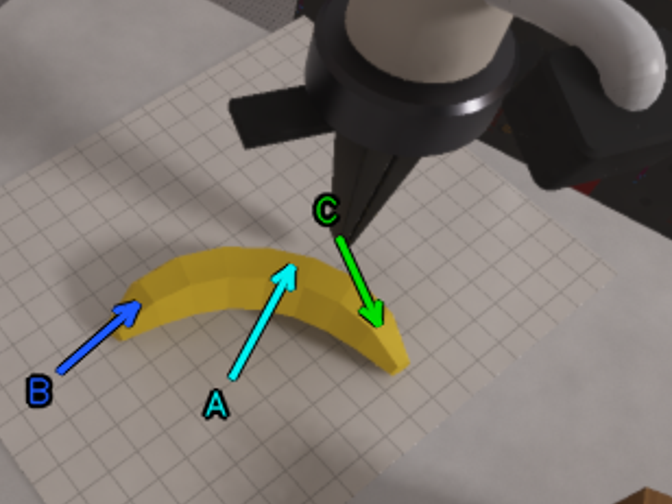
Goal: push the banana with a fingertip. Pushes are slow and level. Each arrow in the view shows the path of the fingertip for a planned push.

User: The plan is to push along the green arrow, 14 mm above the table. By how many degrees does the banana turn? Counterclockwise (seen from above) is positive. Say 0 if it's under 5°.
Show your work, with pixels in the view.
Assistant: The push goes from (339, 239) to (377, 322).
In the view, it goes mostly down.
The center of mass is at (261, 294).
The push's line passes right of the center of mass.
Pushing down, right of the center of mass, turns it clockwise.
Answer: -12
